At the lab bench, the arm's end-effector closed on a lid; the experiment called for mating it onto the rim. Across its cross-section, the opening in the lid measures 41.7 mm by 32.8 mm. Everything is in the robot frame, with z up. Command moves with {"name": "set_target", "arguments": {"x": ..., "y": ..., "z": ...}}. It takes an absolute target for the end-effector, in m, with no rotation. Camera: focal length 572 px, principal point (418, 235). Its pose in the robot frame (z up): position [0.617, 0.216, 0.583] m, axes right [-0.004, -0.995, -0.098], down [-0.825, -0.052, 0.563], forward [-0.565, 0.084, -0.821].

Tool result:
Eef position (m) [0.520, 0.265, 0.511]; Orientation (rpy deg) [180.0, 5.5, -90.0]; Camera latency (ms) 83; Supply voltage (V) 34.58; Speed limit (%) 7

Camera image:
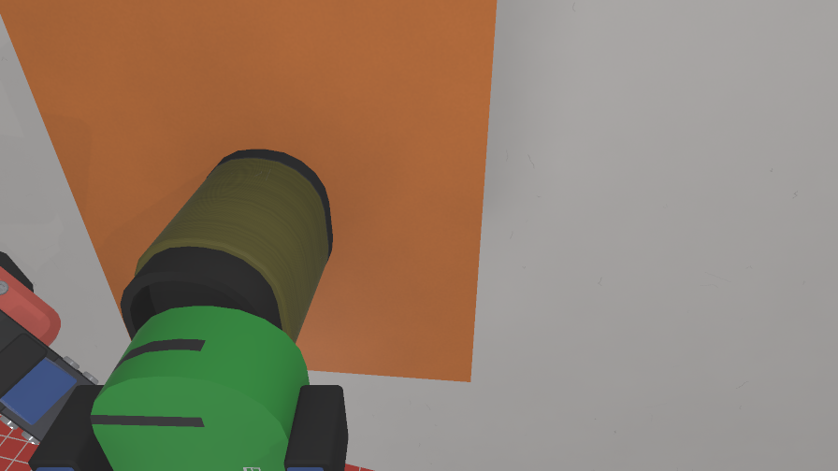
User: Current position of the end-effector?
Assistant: [0.520, 0.265, 0.511]

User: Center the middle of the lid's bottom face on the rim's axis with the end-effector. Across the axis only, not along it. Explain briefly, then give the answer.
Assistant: Now at [0.520, 0.265, 0.511]
Move by [0.004, 0.008, 0.000]
x: 0.520 + 0.004 = 0.524
y: 0.265 + 0.008 = 0.273
z: 0.511 + 0.000 = 0.511
=> {"name": "set_target", "arguments": {"x": 0.524, "y": 0.273, "z": 0.511}}
